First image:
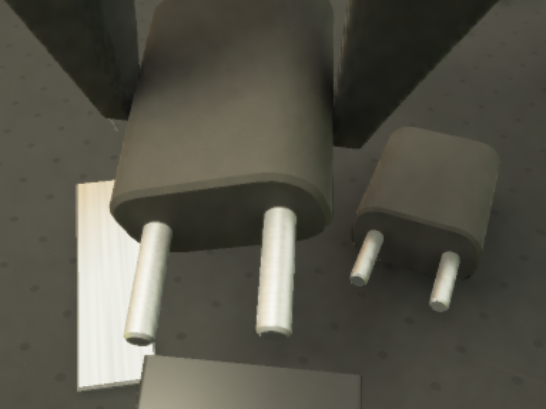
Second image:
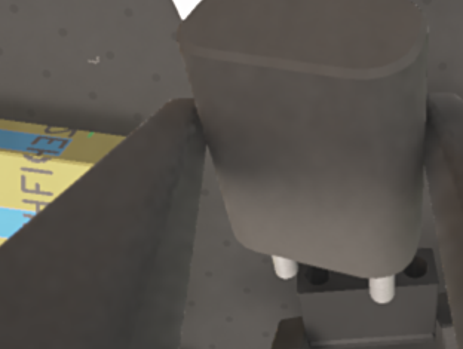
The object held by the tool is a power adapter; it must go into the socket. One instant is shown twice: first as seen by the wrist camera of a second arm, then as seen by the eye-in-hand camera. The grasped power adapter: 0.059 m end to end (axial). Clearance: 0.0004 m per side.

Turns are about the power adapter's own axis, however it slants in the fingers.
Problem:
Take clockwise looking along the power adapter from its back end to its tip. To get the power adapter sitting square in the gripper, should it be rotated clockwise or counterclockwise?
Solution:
Counterclockwise

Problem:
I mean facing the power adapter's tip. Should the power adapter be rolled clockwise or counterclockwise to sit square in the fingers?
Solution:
Clockwise
